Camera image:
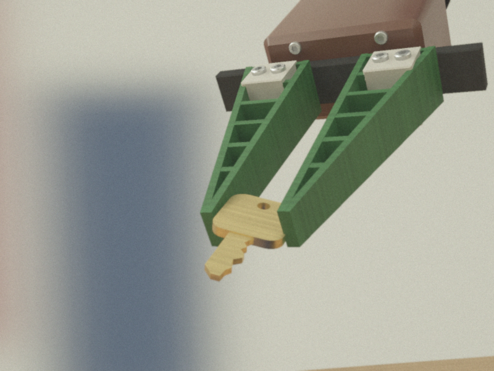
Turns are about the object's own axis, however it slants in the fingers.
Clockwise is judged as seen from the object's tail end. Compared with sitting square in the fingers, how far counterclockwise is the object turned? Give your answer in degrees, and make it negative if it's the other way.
+18
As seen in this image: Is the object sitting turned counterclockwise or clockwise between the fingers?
Clockwise
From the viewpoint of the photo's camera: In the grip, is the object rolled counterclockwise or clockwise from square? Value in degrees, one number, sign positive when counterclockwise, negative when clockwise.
-18
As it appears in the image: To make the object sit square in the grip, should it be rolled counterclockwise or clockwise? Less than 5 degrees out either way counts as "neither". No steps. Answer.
Counterclockwise
